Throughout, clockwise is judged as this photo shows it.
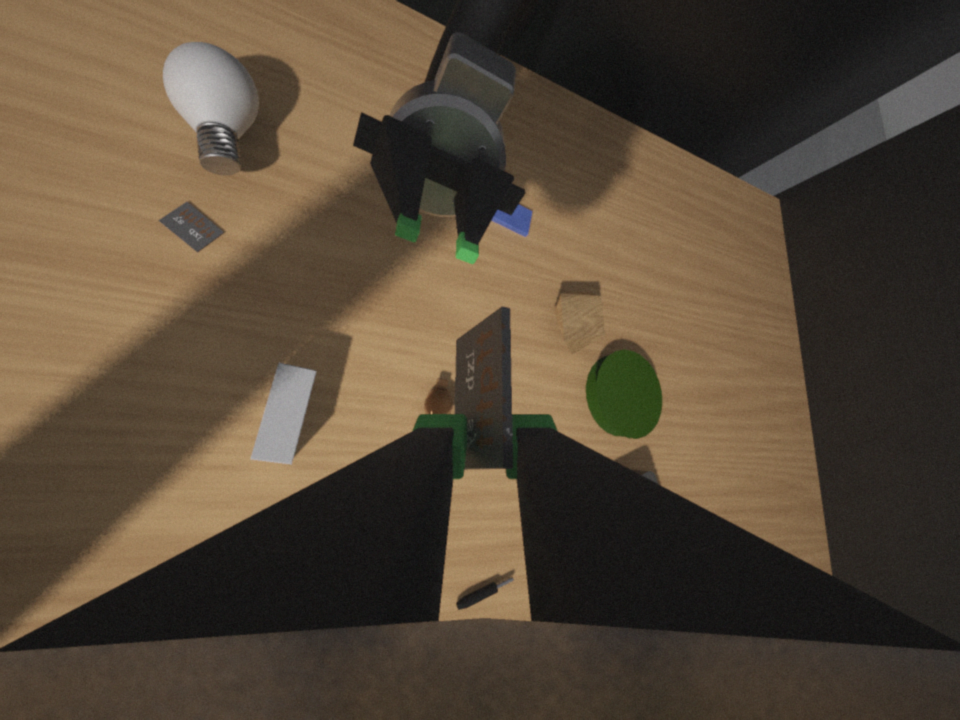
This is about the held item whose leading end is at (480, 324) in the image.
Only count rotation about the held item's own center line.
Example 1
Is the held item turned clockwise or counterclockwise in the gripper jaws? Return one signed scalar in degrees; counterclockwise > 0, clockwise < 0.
-27
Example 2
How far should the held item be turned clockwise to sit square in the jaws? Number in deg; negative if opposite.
-27
